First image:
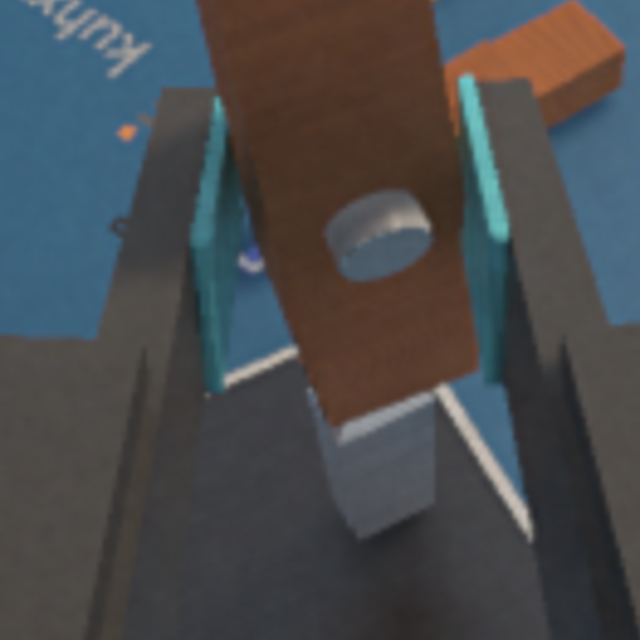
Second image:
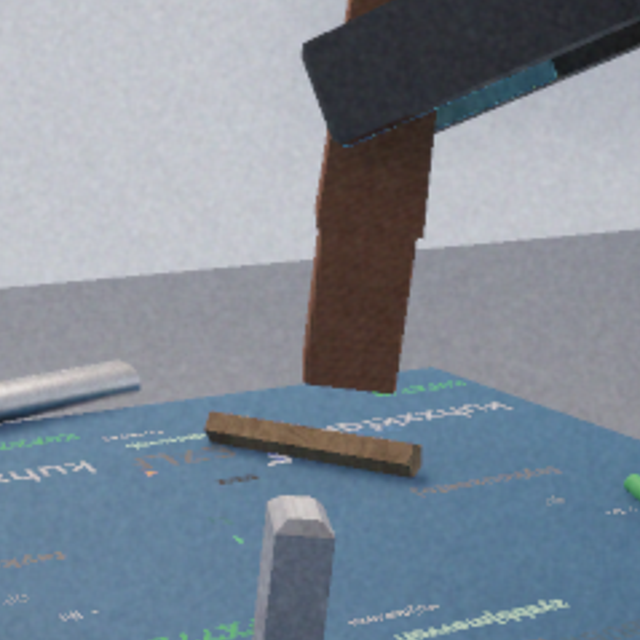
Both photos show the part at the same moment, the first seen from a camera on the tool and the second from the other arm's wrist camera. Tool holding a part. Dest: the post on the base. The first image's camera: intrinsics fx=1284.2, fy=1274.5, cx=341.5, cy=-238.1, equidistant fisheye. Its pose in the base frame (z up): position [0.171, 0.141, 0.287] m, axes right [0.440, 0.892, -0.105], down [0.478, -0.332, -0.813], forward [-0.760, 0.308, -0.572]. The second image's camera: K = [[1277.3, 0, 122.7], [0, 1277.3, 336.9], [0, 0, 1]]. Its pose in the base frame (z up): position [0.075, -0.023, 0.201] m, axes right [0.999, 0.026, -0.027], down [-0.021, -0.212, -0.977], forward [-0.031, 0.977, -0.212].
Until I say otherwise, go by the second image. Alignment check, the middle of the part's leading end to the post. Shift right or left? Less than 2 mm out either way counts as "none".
left
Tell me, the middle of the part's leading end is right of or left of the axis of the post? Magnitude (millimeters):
4 mm right
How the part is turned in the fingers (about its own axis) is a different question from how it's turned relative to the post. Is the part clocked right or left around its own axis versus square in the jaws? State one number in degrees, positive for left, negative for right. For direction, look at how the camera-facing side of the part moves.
-20
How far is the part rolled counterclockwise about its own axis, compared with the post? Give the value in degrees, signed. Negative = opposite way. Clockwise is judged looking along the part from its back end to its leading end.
-6
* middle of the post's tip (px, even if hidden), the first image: (370, 389)
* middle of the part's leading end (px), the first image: (384, 352)
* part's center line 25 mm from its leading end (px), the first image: (365, 262)
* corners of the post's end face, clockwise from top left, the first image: (326, 390), (396, 357), (414, 387), (344, 421)
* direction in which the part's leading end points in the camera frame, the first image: [0.10, 0.74, 0.67]
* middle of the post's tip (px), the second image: (301, 507)
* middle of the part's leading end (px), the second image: (346, 372)
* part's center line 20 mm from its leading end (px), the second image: (363, 241)
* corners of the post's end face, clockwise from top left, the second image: (282, 494), (313, 497), (322, 520), (288, 517)
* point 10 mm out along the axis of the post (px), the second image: (308, 445)
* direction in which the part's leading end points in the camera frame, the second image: [-0.08, 0.96, 0.27]
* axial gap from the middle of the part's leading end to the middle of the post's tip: 22 mm
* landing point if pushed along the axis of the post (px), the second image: (330, 508)
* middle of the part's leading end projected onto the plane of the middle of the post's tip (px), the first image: (389, 415)
